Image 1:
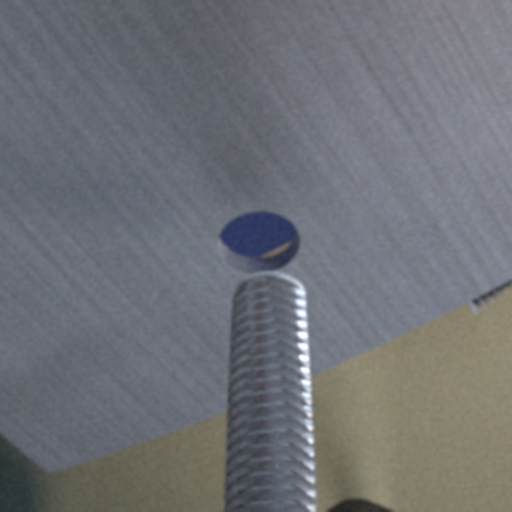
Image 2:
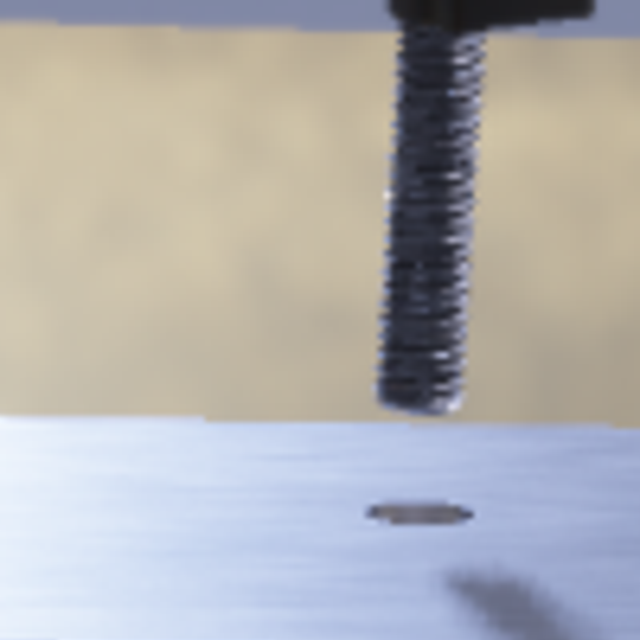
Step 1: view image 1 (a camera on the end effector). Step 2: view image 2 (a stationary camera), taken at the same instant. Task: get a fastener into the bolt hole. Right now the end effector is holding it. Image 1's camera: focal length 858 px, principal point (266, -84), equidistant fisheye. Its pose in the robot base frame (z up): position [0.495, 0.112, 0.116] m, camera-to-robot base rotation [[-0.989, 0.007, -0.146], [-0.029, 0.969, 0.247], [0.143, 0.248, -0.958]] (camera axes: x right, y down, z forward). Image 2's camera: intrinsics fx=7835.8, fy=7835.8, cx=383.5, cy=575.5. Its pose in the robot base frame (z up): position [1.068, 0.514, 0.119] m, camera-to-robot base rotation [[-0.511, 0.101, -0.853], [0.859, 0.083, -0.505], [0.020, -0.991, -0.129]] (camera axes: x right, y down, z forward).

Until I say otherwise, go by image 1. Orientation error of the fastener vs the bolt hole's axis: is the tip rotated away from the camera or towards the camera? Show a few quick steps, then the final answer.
If it were straight, the fastener would be seen about 43° from end-on
It's seen about 47° from end-on
Its tail end leans 47 - 43 = 4° away from the camera, so its tip points towards the camera
Answer: towards
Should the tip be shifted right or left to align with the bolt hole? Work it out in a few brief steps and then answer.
Tip at (269, 294), bolt hole at (259, 243)
Gap along the axis ≈ 9.6 mm
Pushed straight in, it lands at (263, 238)
Its miss has a component of 5.3 px right
Scale that way ≈ 8.73 px/mm
Offset = 5.3 / 8.73 = 0.6 mm
Answer: left
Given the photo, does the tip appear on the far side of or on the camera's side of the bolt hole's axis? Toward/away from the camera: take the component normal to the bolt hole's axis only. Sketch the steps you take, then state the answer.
Image 1: tip at (269, 294), bolt hole at (259, 243)
Image 2: tip at (418, 403), bolt hole at (419, 513)
Let g be the gap along the axis, d the offset away from image 1's camera, and s the offset to the right in image 1
s ≈ 0.6 mm
In image 1 it looks 5.6 mm out along the axis: 0.63 g + 0.77 d = 5.6
In image 2 it looks 9.6 mm out along the axis: 0.98 g - 0.09 d + 0.2 s = 9.6
Solving: g = 9.6 mm, d = -0.6 mm
Answer: camera's side
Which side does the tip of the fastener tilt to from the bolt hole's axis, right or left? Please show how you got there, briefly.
Tip at (269, 294)
20 mm back along its center line: (269, 450)
If it were straight, that would be at (283, 441)
The difference has a component of 14.6 px left
At about 11.4 px/mm, that's 14.6 / 11.4 = 1.3 mm
Its tail end leans asin(1.3 / 20) = 4° that way, so its tip points right
Answer: right
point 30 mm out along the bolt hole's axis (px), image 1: (276, 449)
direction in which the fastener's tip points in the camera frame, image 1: [0.00, -0.37, 0.93]
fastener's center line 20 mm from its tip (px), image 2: (432, 182)
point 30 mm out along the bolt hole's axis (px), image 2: (427, 174)
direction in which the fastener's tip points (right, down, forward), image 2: [-0.06, 0.95, 0.31]
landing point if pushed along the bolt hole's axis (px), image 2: (415, 511)
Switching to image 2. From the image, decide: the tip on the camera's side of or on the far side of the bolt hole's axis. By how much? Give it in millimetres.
0.8 mm to the far side
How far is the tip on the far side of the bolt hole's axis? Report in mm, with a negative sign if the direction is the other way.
0.8
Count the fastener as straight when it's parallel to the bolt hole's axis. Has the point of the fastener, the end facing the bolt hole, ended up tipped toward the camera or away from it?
Away from it
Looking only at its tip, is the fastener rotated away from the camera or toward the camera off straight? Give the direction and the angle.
Away from the camera, 5°
